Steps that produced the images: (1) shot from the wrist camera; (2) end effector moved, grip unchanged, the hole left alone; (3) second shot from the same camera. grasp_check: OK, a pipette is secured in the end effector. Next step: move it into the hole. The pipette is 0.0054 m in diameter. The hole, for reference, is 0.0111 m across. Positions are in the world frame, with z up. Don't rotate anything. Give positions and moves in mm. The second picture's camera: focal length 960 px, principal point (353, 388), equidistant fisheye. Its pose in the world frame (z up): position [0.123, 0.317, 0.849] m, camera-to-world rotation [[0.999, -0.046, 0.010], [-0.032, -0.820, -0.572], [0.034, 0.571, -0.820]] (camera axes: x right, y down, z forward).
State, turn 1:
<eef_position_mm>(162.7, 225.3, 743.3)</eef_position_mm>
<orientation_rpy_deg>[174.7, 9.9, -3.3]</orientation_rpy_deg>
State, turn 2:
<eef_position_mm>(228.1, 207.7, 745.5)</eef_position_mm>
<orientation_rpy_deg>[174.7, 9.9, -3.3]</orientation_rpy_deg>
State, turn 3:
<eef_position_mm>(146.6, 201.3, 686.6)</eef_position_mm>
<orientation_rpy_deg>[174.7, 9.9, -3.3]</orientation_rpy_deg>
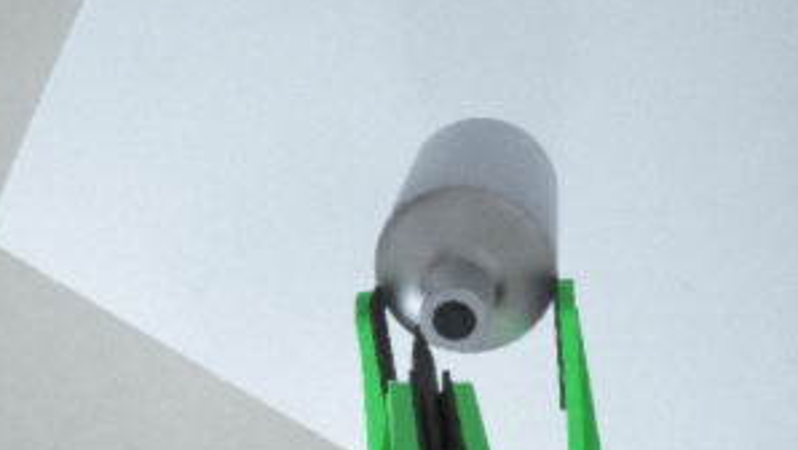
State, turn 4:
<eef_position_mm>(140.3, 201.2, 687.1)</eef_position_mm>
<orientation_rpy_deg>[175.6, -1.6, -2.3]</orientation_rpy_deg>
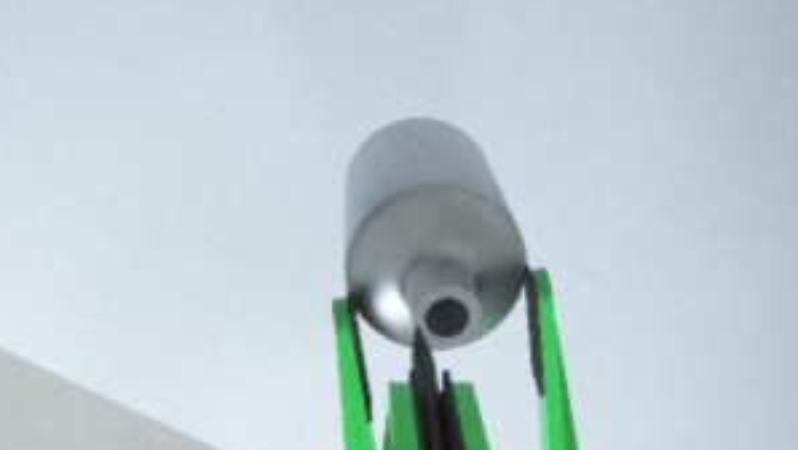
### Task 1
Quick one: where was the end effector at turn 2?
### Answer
(228.1, 207.7, 745.5)
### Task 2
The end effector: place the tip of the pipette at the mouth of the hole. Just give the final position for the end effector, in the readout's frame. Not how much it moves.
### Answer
(148.4, 198.1, 678.6)
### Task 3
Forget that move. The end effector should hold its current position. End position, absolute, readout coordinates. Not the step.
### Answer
(140.3, 201.2, 687.1)
